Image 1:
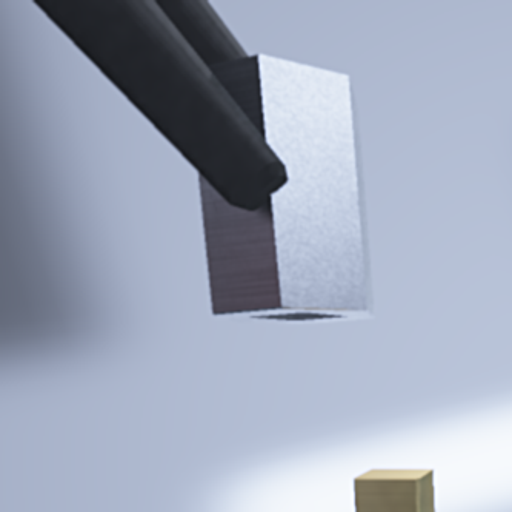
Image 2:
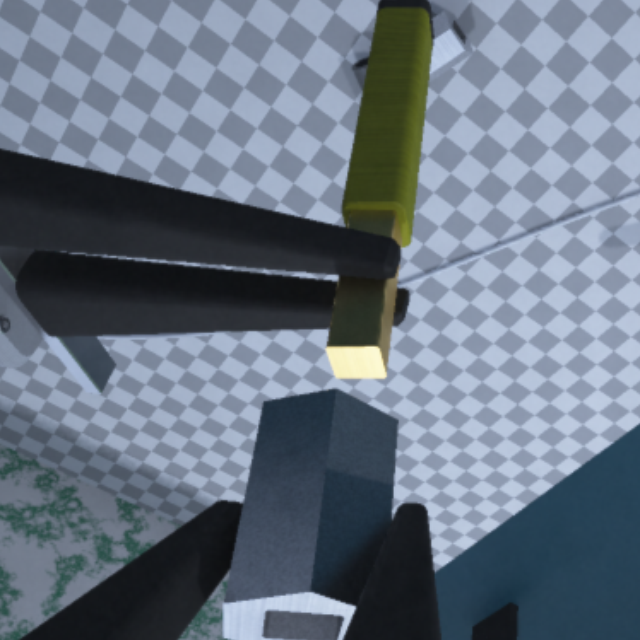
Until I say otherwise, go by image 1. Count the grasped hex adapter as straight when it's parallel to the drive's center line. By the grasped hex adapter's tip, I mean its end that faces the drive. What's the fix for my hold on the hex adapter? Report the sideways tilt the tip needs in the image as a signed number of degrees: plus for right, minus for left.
-2°
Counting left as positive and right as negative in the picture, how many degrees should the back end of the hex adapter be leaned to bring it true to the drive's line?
-2°
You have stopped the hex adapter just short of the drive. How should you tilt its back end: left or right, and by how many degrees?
Right, 2°
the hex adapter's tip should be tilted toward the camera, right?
no
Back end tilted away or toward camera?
away
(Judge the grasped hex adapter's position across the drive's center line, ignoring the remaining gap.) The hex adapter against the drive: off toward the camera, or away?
away
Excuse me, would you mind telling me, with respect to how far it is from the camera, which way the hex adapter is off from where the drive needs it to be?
Too far from the camera
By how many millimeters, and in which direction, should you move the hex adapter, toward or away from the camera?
6.6 mm toward the camera
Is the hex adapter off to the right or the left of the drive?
It's off to the left.
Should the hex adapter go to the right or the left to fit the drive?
It should go to the right.
